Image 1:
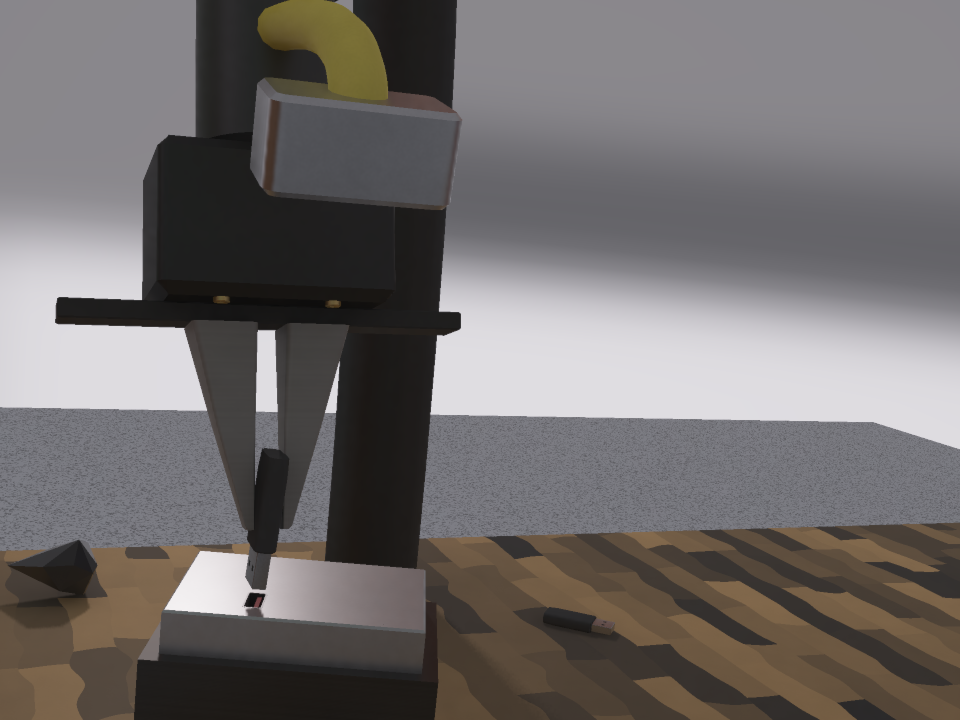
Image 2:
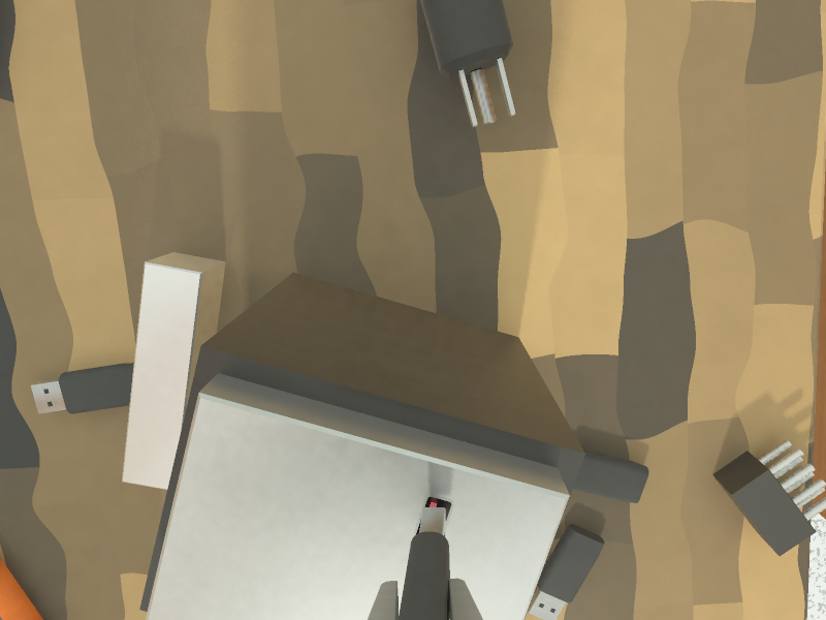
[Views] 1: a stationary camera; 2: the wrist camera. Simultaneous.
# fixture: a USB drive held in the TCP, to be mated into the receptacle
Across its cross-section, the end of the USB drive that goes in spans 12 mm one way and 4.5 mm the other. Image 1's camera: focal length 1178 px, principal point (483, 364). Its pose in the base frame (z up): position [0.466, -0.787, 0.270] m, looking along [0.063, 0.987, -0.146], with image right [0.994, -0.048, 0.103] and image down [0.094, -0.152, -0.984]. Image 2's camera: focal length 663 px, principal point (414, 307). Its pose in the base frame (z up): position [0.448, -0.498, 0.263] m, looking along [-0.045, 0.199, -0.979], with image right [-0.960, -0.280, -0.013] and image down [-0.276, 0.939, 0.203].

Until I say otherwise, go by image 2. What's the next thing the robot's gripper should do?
Swing the USB drive's tail end 5 degrees to the right, pivoting on its tip. Turn it 18 degrees clockwise, as seen from its tail end. Move the USB drive 1 mm to the left and 2 mm further from the camera. Then push it straight in.
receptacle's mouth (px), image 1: (254, 600)
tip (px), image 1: (255, 583)
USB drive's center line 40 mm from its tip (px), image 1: (274, 459)
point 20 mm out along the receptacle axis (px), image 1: (259, 539)
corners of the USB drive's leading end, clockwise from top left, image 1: (244, 577), (258, 578), (266, 590), (251, 589)
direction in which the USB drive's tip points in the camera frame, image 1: [-0.17, 0.98, 0.09]
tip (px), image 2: (435, 533)
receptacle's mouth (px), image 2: (431, 525)
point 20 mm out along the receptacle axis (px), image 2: (433, 583)
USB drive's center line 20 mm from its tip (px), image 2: (427, 598)
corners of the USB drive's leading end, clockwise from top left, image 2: (422, 506), (445, 506), (447, 560), (425, 559)
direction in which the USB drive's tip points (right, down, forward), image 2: [0.09, -0.23, 0.97]
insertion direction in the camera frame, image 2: [0.01, -0.20, 0.98]
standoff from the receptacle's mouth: 6 mm
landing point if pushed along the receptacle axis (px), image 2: (434, 518)
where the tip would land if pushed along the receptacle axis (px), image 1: (253, 602)
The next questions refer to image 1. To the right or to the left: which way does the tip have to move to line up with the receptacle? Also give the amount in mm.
0 mm
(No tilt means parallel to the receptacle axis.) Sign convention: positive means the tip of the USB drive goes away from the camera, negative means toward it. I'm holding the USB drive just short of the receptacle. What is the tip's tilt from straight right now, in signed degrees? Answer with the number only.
-3
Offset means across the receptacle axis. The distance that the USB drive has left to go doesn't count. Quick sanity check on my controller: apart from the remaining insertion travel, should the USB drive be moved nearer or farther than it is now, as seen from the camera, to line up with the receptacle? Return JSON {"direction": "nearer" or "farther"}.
{"direction": "farther"}
